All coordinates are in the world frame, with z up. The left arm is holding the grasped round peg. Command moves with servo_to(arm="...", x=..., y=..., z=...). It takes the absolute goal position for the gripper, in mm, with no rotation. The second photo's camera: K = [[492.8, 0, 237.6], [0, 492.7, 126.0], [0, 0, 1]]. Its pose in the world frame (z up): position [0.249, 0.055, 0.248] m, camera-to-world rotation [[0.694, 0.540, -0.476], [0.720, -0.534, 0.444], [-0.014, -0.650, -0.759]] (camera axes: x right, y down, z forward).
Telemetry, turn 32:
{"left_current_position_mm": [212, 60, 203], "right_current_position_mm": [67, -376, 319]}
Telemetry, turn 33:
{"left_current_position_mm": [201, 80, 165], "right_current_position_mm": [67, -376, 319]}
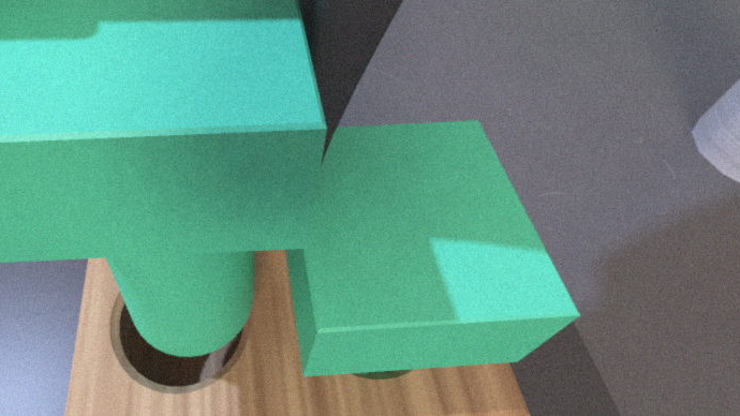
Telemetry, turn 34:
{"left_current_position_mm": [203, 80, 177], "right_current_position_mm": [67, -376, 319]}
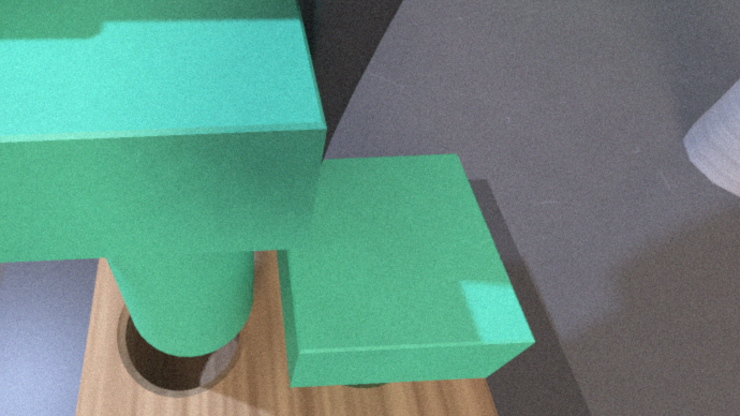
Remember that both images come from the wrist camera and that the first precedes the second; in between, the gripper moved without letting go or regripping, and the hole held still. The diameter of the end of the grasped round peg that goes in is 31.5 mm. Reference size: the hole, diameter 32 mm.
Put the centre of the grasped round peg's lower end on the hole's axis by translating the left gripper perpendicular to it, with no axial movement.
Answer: servo_to(arm="left", x=202, y=75, z=177)
